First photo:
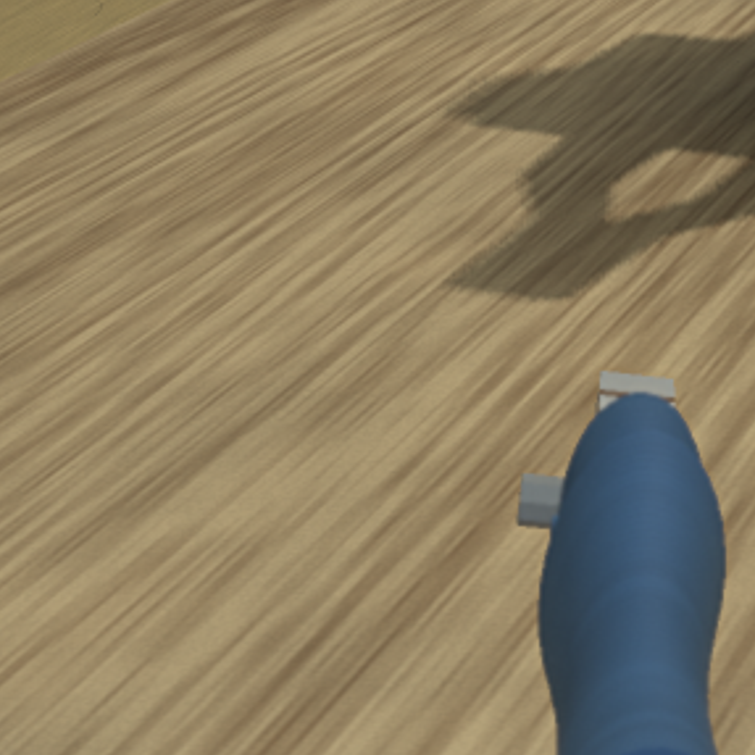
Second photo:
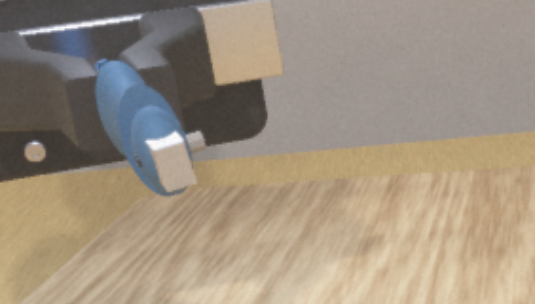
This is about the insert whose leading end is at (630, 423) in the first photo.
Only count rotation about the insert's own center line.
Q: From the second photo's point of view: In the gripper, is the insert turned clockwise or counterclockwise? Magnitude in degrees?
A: counterclockwise, 7°
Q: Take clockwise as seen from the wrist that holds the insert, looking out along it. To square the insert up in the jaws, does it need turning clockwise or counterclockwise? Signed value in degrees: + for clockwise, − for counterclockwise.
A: -7
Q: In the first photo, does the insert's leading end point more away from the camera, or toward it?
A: away
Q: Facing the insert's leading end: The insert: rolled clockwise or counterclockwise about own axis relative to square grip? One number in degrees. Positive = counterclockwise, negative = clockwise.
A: 7
